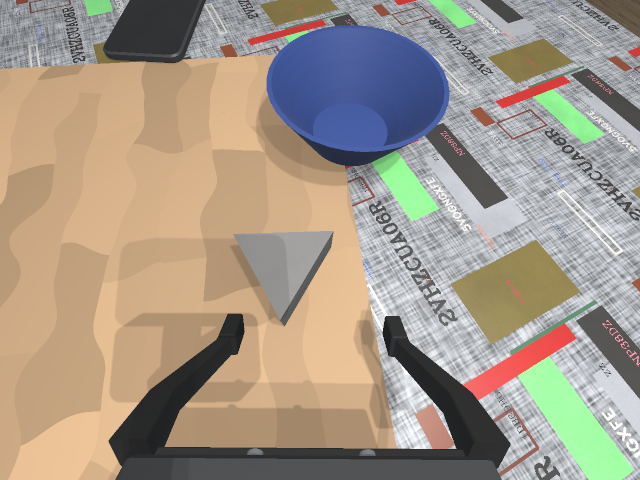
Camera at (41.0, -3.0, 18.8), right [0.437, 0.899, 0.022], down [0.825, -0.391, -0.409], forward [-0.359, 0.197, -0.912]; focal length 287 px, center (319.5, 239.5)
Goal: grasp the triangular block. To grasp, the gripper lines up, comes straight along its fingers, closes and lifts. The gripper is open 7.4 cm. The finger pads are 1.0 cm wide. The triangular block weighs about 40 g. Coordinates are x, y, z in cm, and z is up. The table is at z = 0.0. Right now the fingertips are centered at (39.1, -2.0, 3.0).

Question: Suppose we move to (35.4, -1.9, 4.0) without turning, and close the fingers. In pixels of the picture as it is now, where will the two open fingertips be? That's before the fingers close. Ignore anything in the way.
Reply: (218, 257) and (354, 259)

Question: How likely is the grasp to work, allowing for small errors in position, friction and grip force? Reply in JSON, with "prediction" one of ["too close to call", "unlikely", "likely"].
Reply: {"prediction": "unlikely"}
